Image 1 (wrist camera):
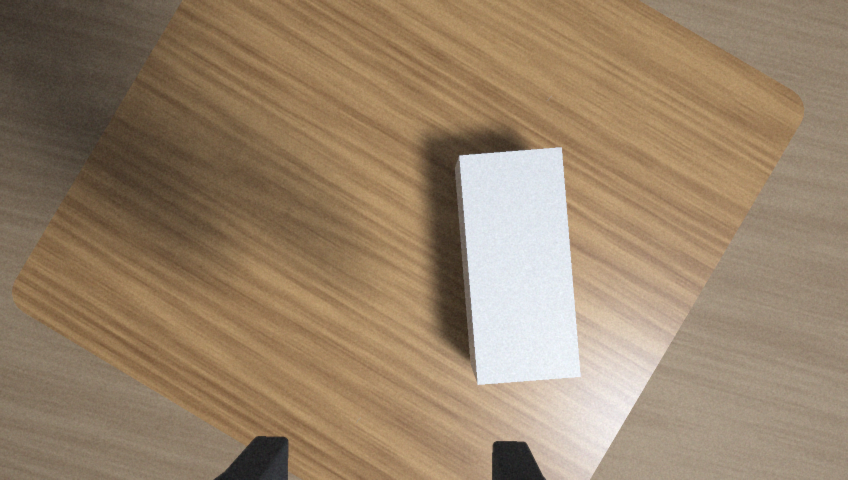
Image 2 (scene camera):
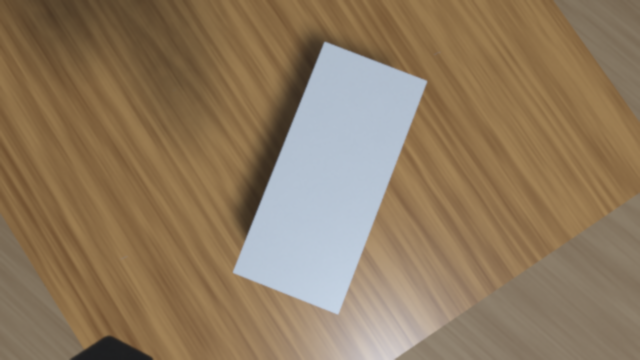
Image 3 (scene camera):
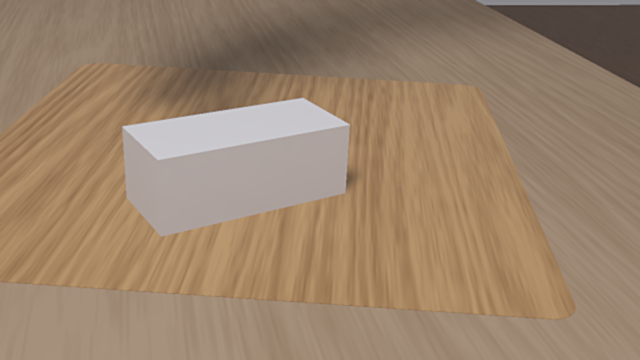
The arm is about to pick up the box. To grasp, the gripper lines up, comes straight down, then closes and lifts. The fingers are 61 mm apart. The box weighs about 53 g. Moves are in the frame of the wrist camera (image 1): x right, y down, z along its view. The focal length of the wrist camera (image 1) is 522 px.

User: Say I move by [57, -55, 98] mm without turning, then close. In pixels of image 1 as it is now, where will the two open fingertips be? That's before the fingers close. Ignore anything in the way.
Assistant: [457, 264] and [582, 266]

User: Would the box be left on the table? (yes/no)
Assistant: no
